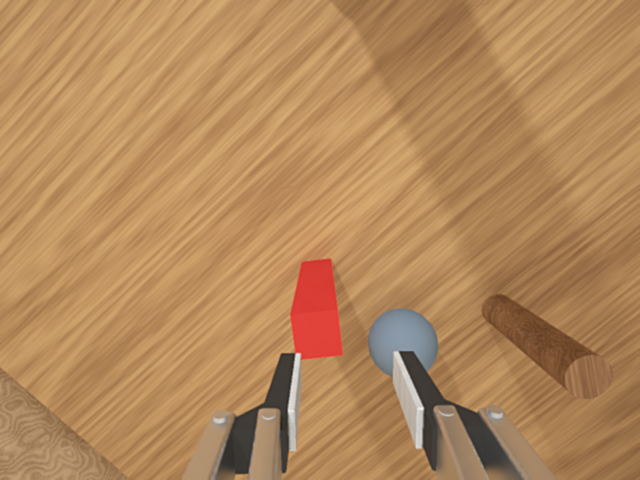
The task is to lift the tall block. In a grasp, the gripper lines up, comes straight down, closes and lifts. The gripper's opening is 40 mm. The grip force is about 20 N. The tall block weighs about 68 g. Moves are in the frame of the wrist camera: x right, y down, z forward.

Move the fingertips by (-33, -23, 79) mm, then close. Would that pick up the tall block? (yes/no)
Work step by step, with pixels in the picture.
Open fingertips: (257, 290) and (318, 289)
Their height above the table: 68 mm
Way in: a finger hits the tall block at (318, 311).
Answer: no

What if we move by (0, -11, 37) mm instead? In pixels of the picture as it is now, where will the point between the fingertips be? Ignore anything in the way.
(342, 322)

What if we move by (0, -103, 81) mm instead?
(338, 168)
